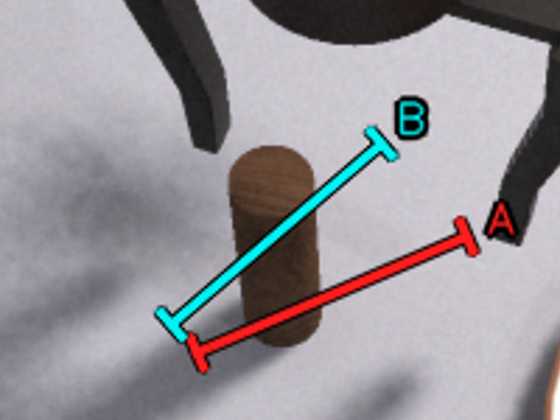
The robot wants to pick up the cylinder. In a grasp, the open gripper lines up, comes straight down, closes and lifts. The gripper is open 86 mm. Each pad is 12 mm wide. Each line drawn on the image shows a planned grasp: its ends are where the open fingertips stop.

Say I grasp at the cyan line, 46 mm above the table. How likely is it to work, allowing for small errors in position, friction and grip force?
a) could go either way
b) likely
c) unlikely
b
